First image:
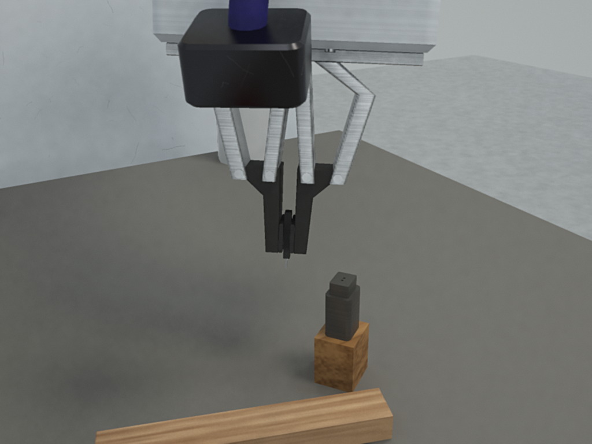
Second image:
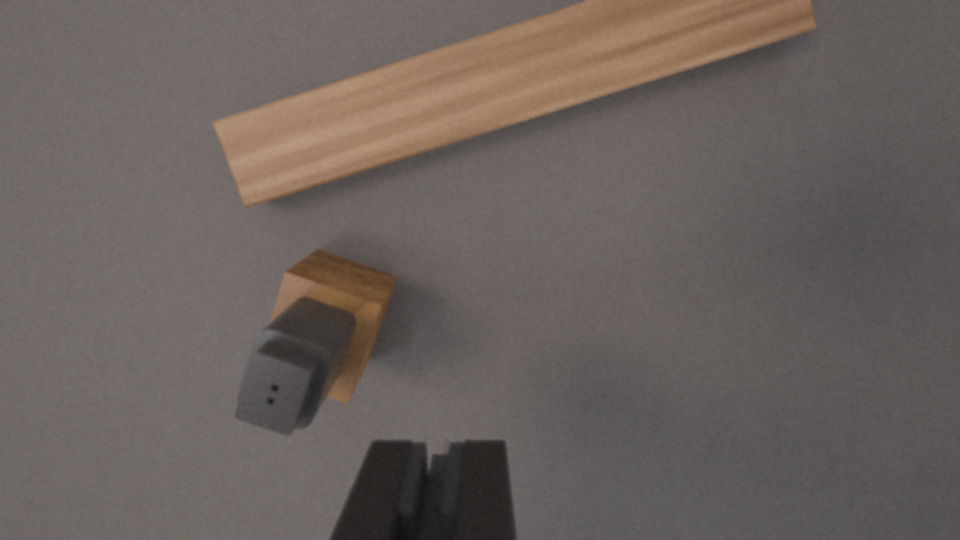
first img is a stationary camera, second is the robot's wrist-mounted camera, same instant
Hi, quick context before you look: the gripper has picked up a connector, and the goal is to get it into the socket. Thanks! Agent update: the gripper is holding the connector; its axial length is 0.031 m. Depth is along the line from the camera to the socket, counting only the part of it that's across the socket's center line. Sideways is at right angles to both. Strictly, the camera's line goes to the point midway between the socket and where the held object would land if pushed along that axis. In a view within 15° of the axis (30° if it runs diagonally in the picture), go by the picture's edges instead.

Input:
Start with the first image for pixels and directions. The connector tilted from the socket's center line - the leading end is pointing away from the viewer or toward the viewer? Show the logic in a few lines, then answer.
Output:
Leading end at (286,267)
30 mm back along its center line: (288,212)
If it were straight, that would be at (285,215)
The difference has a component of 3.7 px away from the viewer
At about 0.79 px/mm, that's 3.7 / 0.79 = 4.7 mm
Its back end leans asin(4.7 / 30) = 9° that way, so its leading end points toward the viewer
So: Toward

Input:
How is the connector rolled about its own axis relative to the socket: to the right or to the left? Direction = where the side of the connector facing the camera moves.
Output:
Right

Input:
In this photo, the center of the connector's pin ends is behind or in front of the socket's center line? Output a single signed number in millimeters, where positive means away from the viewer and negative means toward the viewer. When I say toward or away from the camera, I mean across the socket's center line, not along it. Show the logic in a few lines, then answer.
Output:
The first image: leading end at (286,267), socket at (343,279)
The second image: leading end at (447,446), socket at (272,395)
Let g be the gap along the axis, d the offset away from the first image's camera, and s the offset to the right in the first image
s ≈ -29.3 mm
In the first image it looks 5.1 mm out along the axis: 0.87 g + 0.49 d + 0.03 s = 5.1
In the second image it looks 29.1 mm across the axis (right is positive): 0.68 d - 0.74 s = 29.1
Solving: g = 0.7 mm, d = 10.9 mm
So: 10.9

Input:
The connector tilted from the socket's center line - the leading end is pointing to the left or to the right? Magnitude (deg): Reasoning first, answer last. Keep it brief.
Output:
Leading end at (286,267)
30 mm back along its center line: (288,212)
If it were straight, that would be at (285,215)
The difference has a component of 2.9 px to the right
At about 1.97 px/mm, that's 2.9 / 1.97 = 1.5 mm
Its back end leans asin(1.5 / 30) = 3° that way, so its leading end points to the left
So: Left, 3 deg

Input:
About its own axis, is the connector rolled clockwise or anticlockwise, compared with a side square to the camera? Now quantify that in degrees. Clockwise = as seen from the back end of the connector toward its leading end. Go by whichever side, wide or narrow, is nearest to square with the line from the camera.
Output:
Can't tell exactly from this view: somewhere between 11 deg clockwise and 60 deg anticlockwise. I'd look again from closer, or from another side.

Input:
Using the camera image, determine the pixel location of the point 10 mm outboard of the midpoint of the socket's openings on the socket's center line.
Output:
(343,261)

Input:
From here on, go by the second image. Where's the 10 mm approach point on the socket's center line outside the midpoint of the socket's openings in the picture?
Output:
(252,420)

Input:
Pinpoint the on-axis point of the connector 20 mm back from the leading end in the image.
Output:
(435,530)

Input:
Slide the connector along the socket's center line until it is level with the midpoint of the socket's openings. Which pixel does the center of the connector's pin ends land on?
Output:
(447,445)

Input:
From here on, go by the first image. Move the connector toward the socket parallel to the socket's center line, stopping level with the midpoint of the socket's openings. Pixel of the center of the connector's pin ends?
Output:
(286,268)
